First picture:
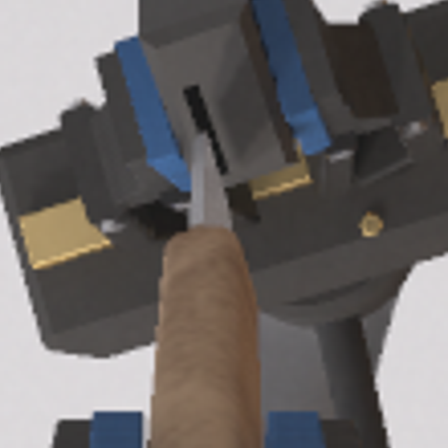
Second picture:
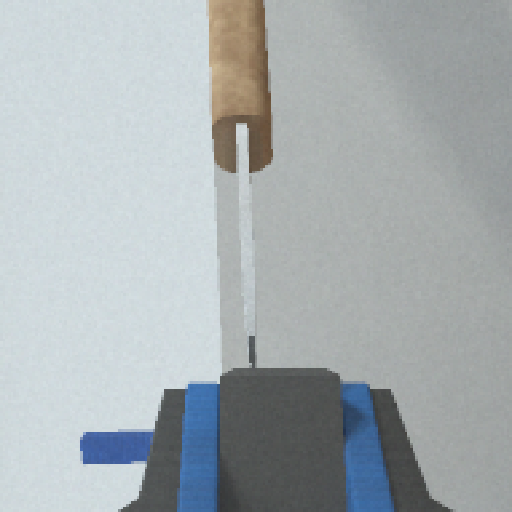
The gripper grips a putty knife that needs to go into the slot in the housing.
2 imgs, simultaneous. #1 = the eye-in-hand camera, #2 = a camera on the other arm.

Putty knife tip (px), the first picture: (213, 167)
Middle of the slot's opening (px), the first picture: (206, 131)
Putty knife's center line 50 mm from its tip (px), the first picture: (210, 300)
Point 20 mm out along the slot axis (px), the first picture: (211, 182)
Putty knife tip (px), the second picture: (252, 353)
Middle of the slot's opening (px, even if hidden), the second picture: (254, 389)
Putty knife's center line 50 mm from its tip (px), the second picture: (241, 117)
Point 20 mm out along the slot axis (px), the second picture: (253, 283)
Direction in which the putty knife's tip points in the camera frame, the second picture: [0.03, 0.88, -0.47]
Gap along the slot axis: 4.7 mm
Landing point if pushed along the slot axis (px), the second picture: (252, 379)
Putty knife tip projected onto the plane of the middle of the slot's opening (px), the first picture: (212, 155)
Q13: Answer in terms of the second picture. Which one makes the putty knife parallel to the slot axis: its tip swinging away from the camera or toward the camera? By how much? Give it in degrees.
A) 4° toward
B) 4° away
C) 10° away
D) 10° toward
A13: B
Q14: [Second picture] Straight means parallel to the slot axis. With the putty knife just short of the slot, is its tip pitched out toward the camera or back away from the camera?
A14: Out toward the camera
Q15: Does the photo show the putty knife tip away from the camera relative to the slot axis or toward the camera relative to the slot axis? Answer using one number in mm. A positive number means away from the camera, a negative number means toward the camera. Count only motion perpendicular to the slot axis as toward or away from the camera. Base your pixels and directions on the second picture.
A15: -4.6
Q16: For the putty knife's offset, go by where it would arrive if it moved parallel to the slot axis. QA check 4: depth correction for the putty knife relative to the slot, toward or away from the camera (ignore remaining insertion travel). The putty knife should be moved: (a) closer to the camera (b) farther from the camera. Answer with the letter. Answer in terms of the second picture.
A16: b
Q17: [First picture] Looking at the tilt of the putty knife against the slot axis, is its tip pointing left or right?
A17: Right
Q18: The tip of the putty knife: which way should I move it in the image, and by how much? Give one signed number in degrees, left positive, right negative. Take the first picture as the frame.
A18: 3°
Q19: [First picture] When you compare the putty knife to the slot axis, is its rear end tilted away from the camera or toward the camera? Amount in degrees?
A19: Toward, 3°
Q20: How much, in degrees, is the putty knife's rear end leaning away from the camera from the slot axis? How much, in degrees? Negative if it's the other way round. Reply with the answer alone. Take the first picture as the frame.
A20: -3
